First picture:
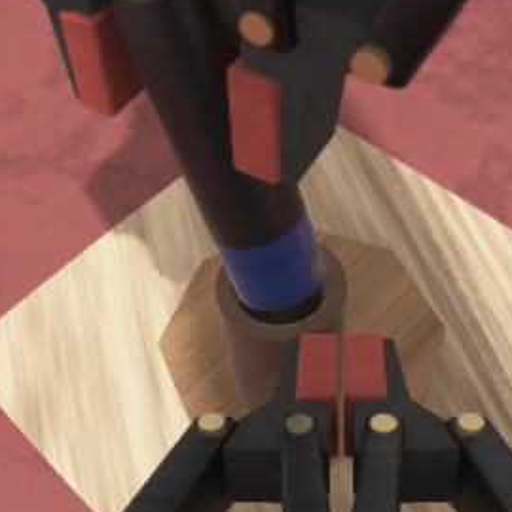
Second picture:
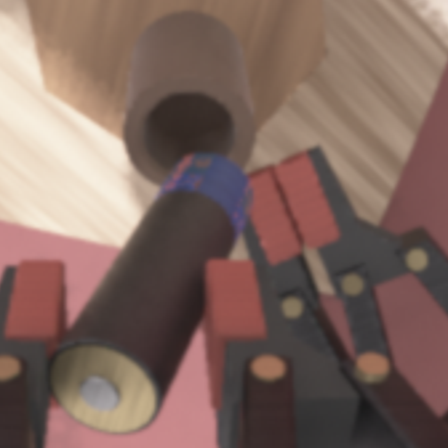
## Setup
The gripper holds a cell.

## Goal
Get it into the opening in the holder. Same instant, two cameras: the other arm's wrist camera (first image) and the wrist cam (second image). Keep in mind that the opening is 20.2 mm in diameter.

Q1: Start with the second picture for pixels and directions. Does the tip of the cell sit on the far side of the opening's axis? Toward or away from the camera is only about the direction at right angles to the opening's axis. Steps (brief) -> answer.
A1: The second picture: tip at (210, 192), opening at (189, 136)
The first picture: tip at (280, 277), opening at (280, 283)
Let g be the gap along the axis, d the offset away from the second picture's camera, and s the offset to the right in the second picture
s ≈ 4.0 mm
In the second picture it looks 11.6 mm out along the axis: 0.45 g + 0.89 d - 0.02 s = 11.6
In the first picture it looks 1.1 mm out along the axis: 0.58 g - 0.7 d - 0.41 s = 1.1
Solving: g = 12.8 mm, d = 6.7 mm
So: Yes

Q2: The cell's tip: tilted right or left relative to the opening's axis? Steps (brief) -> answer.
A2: Tip at (210, 192)
50 mm back along its center line: (133, 332)
If it were straight, that would be at (218, 348)
The difference has a component of 84.0 px left
At about 6.25 px/mm, that's 84.0 / 6.25 = 13.4 mm
Its rear end leans asin(13.4 / 50) = 16° that way, so its tip points right
So: Right

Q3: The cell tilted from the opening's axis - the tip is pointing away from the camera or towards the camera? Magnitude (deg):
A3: 3 deg away
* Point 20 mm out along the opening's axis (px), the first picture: (275, 223)
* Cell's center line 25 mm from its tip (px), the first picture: (242, 179)
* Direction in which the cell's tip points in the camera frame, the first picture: [0.22, 0.70, 0.68]
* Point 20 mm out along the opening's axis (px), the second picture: (190, 182)
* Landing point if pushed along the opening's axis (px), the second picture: (208, 163)
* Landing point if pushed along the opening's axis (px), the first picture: (283, 313)
